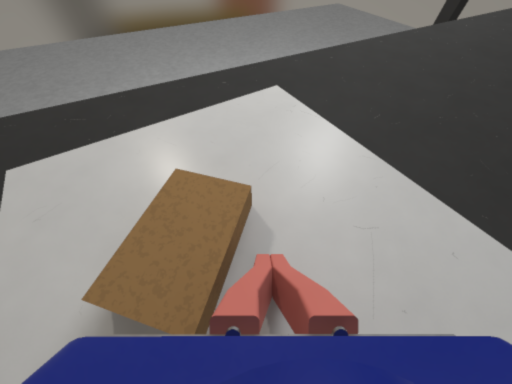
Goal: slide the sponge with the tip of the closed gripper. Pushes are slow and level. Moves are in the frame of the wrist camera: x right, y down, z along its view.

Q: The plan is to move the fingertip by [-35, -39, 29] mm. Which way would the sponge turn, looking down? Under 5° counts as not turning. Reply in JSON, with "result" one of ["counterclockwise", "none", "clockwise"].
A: {"result": "counterclockwise"}

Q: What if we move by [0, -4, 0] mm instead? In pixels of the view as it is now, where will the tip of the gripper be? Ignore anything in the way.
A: [269, 263]
